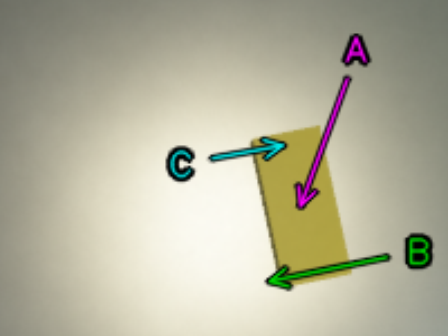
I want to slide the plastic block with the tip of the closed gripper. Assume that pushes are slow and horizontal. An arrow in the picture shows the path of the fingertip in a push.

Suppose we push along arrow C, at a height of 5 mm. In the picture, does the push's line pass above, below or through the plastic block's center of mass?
Above it

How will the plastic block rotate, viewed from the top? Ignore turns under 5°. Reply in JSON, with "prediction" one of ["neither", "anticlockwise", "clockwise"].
{"prediction": "clockwise"}
